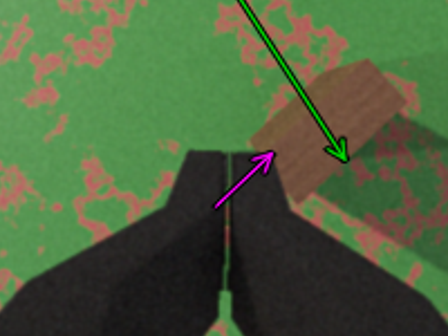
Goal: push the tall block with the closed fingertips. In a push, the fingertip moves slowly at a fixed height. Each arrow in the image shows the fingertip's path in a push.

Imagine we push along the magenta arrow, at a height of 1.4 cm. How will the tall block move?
It slides along with almost no turn.
